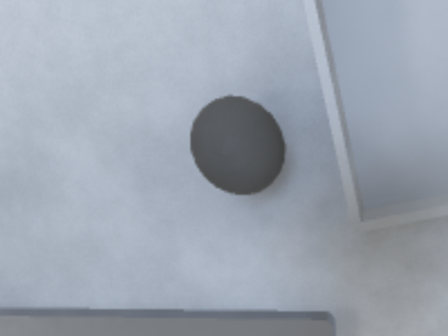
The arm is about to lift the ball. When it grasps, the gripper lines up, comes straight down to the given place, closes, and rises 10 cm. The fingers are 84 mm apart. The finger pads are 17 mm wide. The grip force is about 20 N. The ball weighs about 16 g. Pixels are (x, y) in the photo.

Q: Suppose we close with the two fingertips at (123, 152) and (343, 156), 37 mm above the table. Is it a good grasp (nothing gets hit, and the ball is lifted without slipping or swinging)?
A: No
